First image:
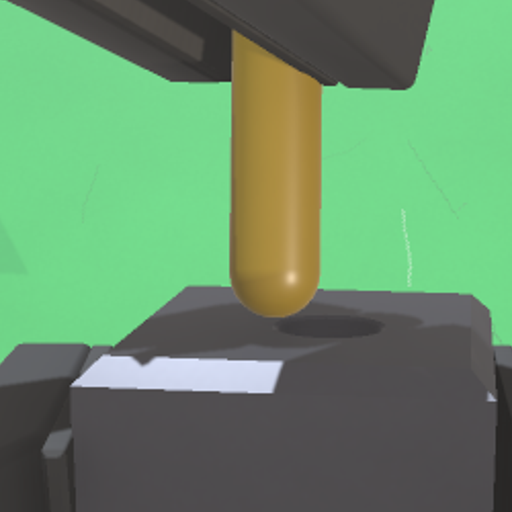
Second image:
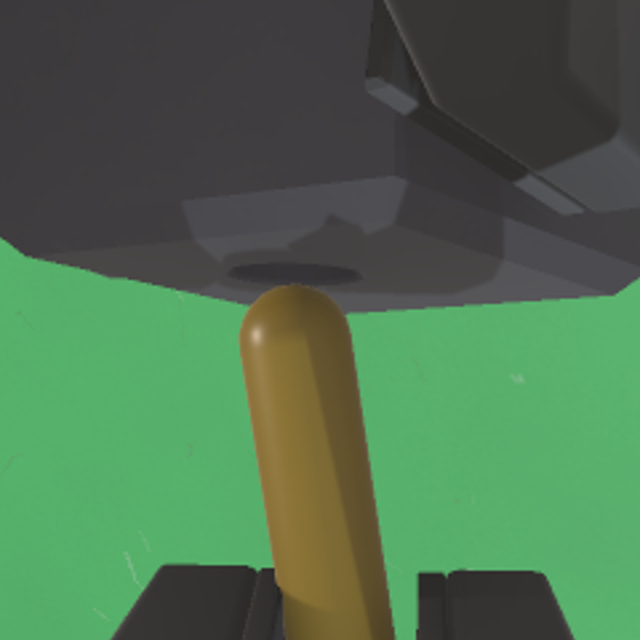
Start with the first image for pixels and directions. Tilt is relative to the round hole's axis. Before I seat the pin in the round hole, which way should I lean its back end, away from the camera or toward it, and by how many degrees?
Toward the camera, by 15 degrees.

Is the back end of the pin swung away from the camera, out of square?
Yes

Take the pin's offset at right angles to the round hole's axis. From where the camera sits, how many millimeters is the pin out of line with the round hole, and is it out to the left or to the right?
5 mm, to the left

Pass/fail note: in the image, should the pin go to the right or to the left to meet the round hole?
To the right

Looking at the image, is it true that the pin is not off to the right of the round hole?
Yes

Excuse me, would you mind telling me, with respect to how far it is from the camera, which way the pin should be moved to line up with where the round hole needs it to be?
Farther from the camera

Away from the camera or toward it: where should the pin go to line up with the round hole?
Away from it

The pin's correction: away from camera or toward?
Away from the camera.
